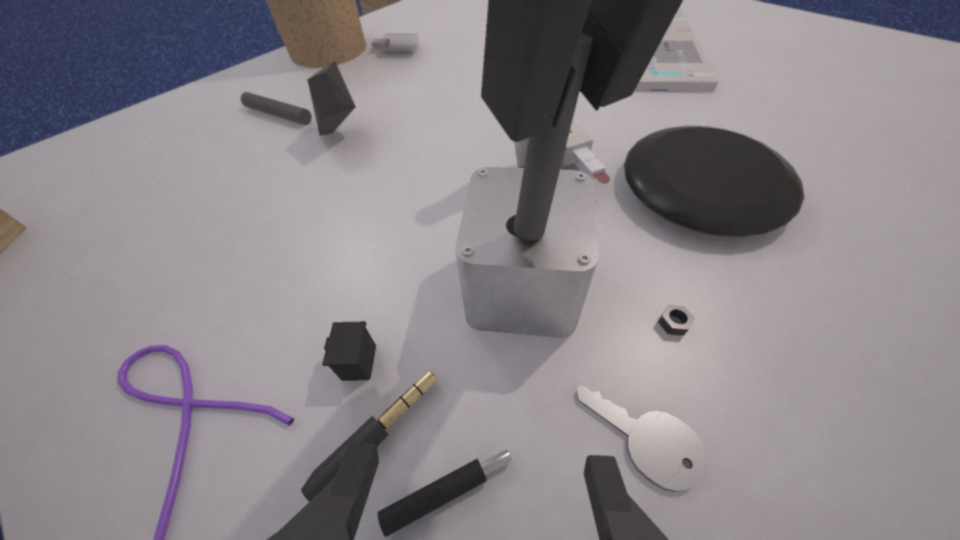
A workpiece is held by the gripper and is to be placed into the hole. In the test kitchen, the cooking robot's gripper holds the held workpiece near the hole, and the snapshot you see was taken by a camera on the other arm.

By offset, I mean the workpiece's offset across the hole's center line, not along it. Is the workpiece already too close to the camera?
Yes
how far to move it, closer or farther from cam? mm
farther, 3.8 mm
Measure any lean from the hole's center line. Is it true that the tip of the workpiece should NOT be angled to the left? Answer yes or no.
yes
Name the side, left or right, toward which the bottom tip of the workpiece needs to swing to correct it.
right
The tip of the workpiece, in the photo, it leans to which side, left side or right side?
left
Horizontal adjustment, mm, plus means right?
-2.9 mm
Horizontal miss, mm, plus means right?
2.9 mm
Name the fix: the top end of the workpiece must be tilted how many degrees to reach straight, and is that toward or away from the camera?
7 degrees toward the camera
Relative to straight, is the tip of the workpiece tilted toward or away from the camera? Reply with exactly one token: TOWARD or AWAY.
TOWARD
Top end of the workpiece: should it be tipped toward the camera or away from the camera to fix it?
toward
